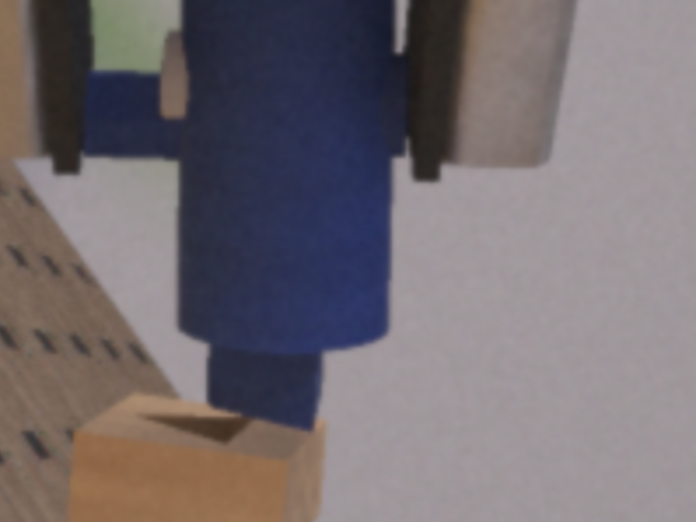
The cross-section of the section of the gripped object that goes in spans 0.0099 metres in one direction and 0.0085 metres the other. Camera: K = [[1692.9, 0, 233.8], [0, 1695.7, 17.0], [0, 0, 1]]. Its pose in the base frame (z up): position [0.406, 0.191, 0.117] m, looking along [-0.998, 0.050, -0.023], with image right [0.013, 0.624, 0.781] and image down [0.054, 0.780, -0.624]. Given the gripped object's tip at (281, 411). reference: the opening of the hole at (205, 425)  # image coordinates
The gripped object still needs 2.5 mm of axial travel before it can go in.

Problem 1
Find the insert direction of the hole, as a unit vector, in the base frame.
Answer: [0.06, 0.73, -0.68]
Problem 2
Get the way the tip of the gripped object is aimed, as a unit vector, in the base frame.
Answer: [-0.02, 0.77, -0.64]
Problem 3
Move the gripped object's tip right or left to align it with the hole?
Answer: left
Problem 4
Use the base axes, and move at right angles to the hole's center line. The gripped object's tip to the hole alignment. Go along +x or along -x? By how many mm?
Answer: -x, 4.8 mm
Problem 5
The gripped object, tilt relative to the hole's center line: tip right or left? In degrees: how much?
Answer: right, 3°
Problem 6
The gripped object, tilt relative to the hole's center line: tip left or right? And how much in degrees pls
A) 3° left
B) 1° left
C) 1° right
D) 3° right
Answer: D
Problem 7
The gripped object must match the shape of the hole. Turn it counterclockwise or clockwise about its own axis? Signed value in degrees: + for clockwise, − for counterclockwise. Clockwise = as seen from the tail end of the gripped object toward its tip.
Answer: 8
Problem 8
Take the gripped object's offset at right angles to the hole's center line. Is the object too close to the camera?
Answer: Yes.
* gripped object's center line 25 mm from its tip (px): (287, 83)
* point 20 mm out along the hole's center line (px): (225, 170)
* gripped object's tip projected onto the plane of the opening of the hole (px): (278, 445)
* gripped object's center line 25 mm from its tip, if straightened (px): (306, 82)
